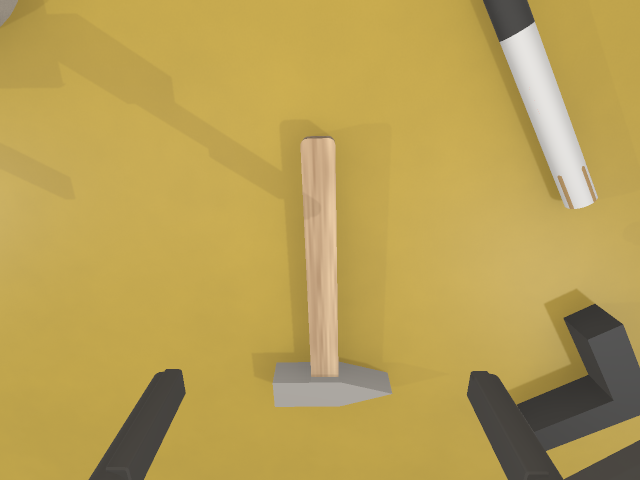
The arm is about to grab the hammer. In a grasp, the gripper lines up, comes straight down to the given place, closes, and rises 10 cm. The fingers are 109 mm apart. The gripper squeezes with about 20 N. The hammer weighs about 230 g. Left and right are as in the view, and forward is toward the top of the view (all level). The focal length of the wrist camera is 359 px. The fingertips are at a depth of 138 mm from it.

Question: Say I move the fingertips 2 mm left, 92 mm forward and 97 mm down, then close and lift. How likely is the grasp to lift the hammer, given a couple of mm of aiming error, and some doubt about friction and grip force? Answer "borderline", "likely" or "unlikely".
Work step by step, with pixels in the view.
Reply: Open fingertips: (224, 121) and (423, 120)
Their height above the table: 3 mm
Way in: clear.
Between the pads: nothing. They close 3 mm to the side of it.
Answer: unlikely

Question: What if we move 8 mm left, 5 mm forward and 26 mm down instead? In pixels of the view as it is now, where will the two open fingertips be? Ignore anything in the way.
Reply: (186, 330) and (430, 331)

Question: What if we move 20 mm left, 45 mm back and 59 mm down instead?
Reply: (198, 370) and (385, 371)
